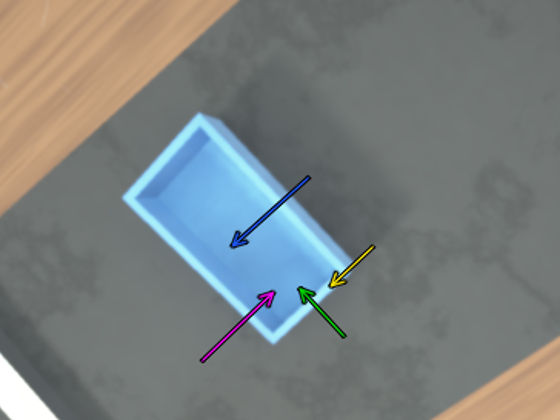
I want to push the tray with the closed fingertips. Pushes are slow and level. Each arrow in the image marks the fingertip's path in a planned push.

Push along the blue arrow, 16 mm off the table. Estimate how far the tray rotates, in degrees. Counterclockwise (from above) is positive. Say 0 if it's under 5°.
0
